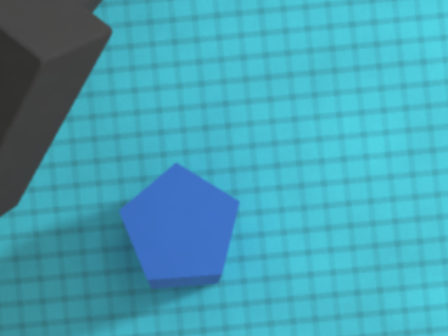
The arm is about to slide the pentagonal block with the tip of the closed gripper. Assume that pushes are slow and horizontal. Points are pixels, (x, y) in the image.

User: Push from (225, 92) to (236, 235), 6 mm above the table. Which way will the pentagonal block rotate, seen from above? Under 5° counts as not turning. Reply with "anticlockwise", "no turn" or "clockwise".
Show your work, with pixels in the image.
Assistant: In the image, it goes mostly down.
The center of mass is at (181, 233). Projected to the push's height, it's at (181, 238).
The push's line passes right of the center of mass.
Pushing down, right of the center of mass, turns it clockwise.
Answer: clockwise
